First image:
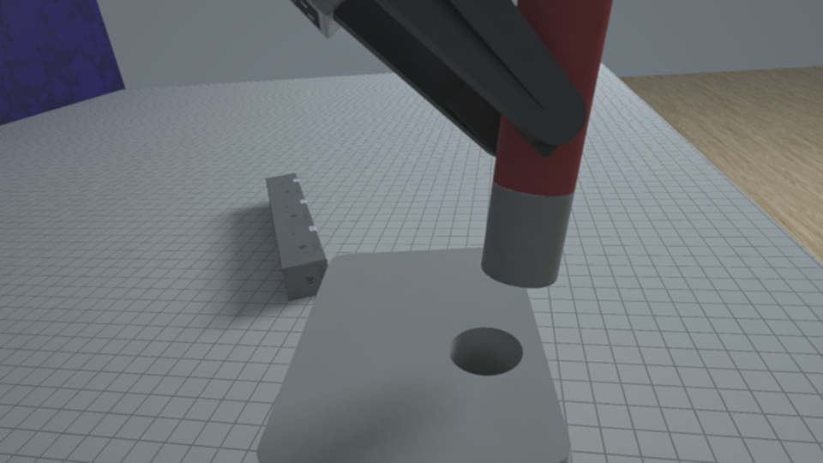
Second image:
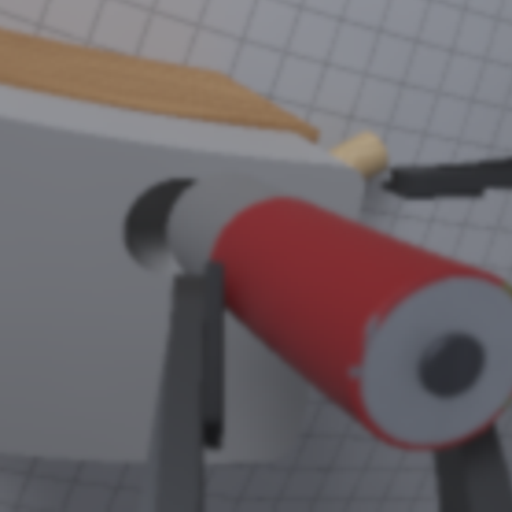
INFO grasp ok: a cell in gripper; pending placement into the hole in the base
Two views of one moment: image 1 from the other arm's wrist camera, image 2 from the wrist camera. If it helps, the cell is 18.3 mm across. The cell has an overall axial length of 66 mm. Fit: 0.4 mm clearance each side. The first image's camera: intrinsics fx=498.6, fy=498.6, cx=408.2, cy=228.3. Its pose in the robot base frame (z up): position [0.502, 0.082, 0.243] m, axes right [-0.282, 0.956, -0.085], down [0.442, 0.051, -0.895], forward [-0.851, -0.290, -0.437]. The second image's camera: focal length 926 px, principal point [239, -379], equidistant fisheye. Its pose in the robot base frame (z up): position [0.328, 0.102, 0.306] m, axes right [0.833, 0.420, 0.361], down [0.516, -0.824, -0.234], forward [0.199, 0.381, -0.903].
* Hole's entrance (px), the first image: [485, 350]
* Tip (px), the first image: [518, 271]
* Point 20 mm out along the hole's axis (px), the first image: [484, 285]
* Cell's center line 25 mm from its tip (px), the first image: [535, 171]
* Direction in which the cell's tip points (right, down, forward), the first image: [-0.07, 0.93, 0.36]
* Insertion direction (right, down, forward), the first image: [0.09, 0.90, 0.44]
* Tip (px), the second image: [227, 229]
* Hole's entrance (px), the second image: [177, 227]
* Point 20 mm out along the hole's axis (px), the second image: [217, 272]
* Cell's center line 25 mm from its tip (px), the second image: [286, 268]
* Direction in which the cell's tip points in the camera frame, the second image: [-0.30, 0.40, 0.87]
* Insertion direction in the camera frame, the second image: [-0.36, 0.23, 0.90]
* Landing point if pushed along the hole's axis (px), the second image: [180, 183]
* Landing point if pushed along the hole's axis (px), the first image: [517, 345]
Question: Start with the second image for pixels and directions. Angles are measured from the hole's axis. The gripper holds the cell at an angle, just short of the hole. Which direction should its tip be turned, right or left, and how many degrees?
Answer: Left, 3.2 degrees
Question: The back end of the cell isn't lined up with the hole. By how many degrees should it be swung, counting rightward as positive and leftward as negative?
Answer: +3.2°
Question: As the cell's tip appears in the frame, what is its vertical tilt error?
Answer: Tip tilted down
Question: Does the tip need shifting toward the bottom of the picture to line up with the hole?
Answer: Yes
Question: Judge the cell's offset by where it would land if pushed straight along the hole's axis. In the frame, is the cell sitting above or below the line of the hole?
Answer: Above
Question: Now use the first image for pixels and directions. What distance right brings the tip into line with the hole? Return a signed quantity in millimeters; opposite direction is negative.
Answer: -8.2
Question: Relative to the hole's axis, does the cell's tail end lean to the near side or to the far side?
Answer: Far side
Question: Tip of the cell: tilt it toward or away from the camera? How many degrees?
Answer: Away, 6.3°
